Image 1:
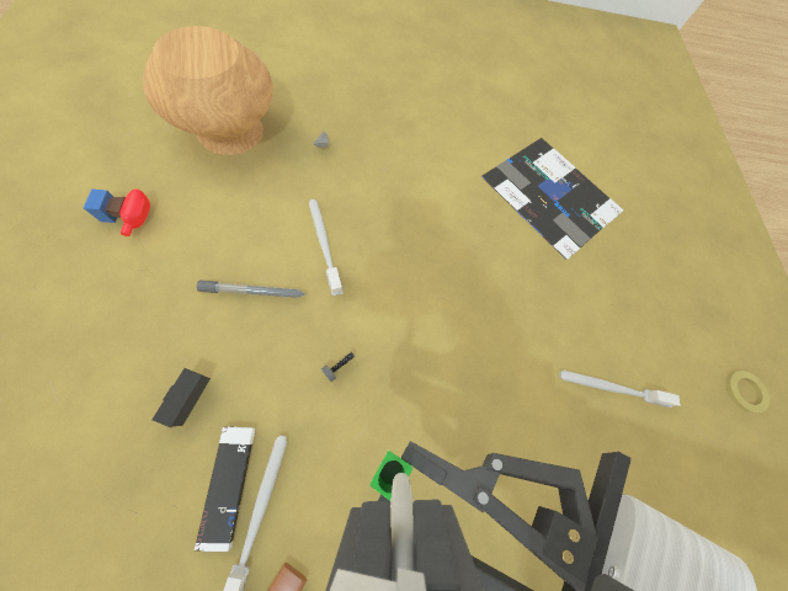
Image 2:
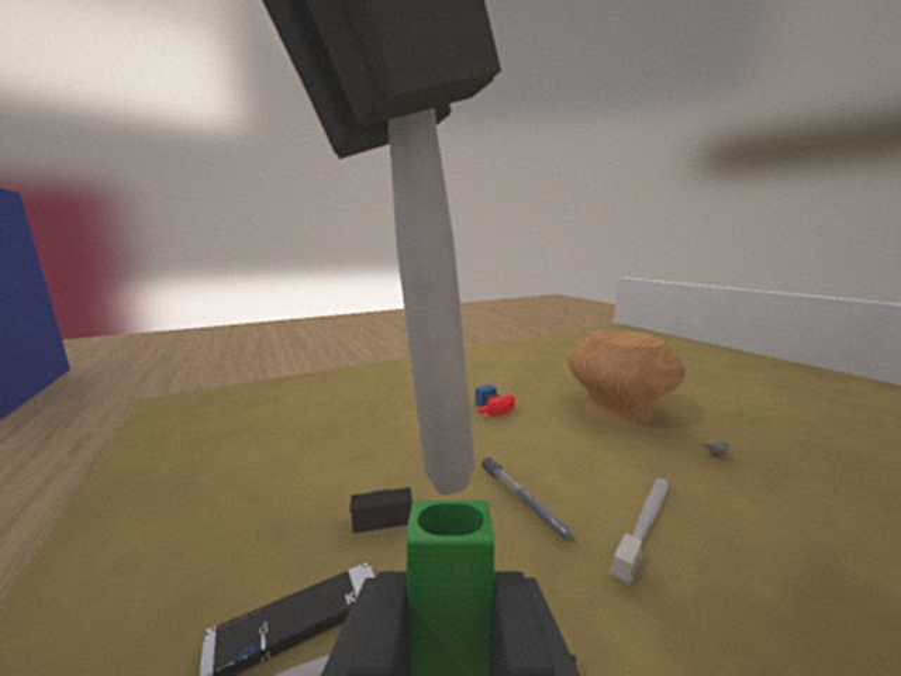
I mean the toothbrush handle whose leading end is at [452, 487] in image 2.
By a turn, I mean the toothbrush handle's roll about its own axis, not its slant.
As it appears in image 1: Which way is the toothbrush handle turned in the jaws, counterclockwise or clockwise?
clockwise

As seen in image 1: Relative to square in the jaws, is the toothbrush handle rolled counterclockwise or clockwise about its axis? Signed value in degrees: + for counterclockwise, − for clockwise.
-12

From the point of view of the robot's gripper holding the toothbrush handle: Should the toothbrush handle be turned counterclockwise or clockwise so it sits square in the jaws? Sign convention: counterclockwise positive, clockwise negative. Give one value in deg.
12
